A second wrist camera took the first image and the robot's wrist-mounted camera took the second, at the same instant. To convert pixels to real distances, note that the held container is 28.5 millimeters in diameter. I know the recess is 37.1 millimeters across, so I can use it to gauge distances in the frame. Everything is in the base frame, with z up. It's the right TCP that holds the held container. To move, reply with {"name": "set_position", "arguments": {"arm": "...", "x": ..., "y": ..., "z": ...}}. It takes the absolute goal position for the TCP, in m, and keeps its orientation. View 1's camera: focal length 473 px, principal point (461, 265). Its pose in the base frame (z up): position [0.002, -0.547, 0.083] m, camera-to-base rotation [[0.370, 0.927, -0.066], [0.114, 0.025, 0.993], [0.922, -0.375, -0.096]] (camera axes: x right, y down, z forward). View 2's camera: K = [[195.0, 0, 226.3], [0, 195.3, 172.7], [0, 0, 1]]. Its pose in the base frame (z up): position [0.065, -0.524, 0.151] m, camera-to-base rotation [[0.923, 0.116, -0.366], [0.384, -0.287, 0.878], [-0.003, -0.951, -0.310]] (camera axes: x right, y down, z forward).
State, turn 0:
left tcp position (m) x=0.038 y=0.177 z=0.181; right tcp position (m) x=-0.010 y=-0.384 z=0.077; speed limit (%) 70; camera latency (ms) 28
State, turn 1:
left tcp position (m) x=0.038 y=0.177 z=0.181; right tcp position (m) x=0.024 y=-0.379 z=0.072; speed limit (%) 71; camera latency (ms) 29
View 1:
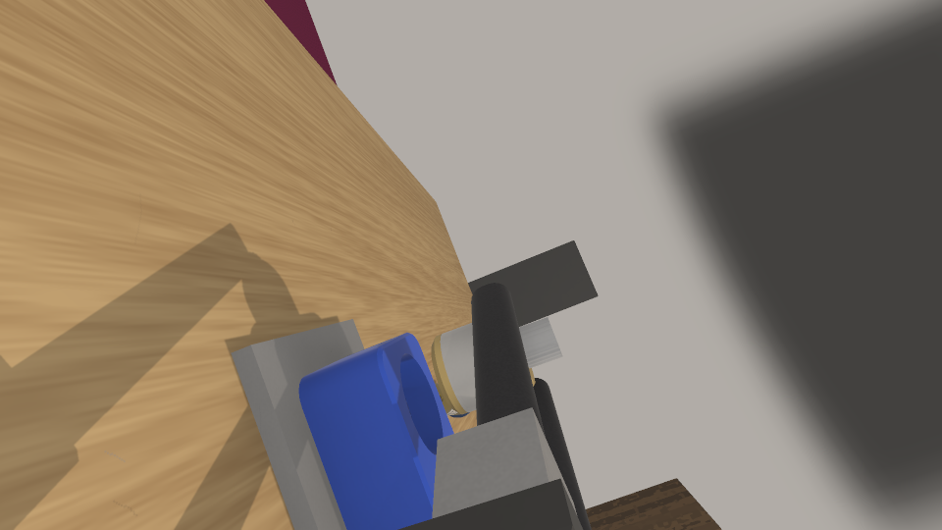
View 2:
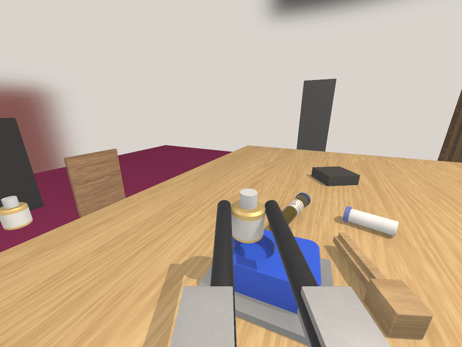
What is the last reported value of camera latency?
29 ms
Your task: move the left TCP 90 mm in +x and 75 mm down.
{"name": "set_position", "arguments": {"arm": "left", "x": 0.128, "y": 0.177, "z": 0.106}}
